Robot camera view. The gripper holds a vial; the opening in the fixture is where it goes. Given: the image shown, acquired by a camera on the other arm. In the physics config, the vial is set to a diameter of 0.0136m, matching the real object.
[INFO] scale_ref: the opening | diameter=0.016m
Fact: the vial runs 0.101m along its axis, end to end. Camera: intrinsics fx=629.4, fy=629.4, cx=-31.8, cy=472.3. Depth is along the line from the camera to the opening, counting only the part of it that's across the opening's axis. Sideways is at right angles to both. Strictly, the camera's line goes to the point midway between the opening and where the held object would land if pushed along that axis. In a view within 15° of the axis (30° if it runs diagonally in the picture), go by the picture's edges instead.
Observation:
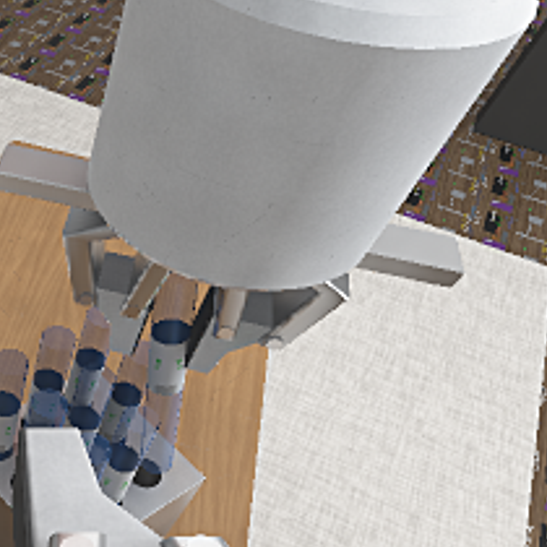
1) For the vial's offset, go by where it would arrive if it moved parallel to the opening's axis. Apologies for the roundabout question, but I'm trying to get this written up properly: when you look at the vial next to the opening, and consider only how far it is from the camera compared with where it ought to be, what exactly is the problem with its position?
It's too far from the camera

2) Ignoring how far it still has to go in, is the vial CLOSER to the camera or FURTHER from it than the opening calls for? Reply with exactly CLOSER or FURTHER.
FURTHER

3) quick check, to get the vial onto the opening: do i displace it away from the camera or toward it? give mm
toward the camera, 5.2 mm

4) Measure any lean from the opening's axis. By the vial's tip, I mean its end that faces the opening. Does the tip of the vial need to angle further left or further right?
Further left

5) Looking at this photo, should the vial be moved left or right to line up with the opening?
It should be moved left.

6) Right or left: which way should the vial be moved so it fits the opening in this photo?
left
